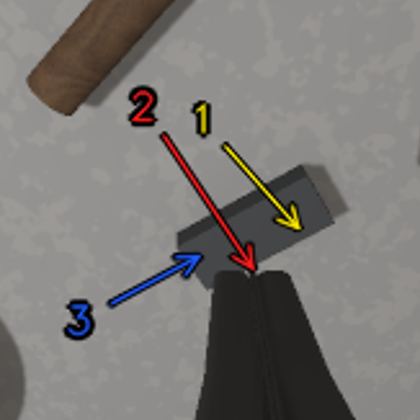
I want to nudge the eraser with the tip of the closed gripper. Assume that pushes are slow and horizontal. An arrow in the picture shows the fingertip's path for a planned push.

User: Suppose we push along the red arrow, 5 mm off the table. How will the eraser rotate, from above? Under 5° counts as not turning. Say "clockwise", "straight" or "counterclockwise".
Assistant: counterclockwise
